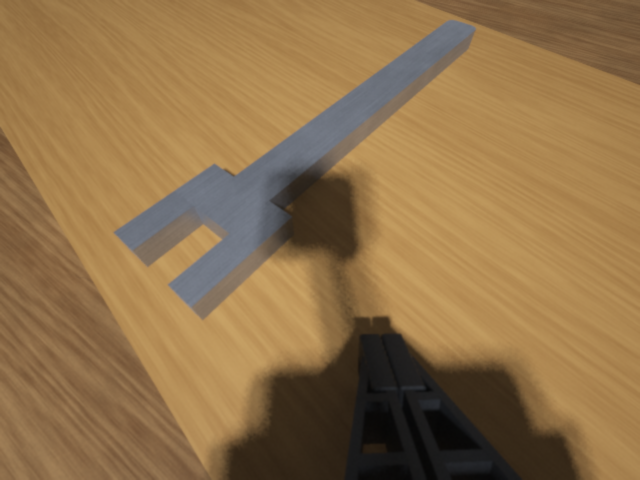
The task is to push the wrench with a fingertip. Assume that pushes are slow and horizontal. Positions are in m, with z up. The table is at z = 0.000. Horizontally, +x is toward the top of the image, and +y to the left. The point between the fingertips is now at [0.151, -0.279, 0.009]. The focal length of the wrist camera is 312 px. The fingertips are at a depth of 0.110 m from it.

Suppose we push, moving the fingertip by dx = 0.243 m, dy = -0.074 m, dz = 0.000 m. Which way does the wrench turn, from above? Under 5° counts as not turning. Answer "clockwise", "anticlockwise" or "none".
anticlockwise

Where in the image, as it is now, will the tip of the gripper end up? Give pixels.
[440, 34]
